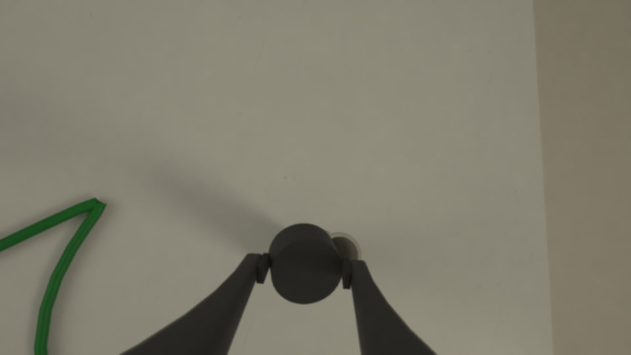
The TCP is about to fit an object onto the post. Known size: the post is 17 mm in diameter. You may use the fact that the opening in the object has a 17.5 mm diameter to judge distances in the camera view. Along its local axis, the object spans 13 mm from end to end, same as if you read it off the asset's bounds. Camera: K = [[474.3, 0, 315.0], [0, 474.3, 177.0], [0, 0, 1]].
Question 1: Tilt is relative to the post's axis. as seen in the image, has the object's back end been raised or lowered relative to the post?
it's been lowered.
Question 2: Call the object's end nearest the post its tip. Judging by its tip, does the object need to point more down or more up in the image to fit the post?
down
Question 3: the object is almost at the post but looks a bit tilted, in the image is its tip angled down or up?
its tip is angled up.
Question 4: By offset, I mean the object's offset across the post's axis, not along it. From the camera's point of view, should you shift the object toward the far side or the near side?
The far side
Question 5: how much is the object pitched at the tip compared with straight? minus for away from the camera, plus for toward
-4°
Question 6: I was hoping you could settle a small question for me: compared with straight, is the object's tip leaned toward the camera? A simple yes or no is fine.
No
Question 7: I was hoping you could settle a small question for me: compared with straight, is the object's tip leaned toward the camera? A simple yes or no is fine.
No
